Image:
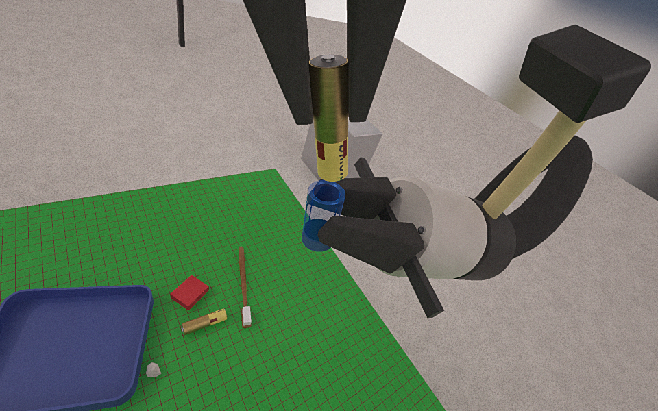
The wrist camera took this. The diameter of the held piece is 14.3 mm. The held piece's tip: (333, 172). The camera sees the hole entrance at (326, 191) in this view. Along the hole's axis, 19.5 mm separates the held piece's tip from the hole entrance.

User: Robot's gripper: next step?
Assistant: Swing the held piece's tail end 11 degrees right and 3 degrees farther from the camera, pivoting on its leading end. Shift the held piece 1.3 mm left and 9.1 mm farther from the camera. Then guide it straight in.
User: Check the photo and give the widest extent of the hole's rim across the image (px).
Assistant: 27 px
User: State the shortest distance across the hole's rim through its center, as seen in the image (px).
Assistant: 17 px
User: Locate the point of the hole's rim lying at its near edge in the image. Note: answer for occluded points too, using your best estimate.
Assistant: (325, 200)
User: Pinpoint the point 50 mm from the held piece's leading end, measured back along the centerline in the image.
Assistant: (328, 60)
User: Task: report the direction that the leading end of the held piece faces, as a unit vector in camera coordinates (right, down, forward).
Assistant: [0.04, 0.72, 0.69]
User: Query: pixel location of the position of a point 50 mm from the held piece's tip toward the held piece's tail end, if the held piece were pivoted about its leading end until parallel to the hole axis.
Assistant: (354, 61)
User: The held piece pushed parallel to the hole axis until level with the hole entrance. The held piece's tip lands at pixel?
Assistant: (327, 202)
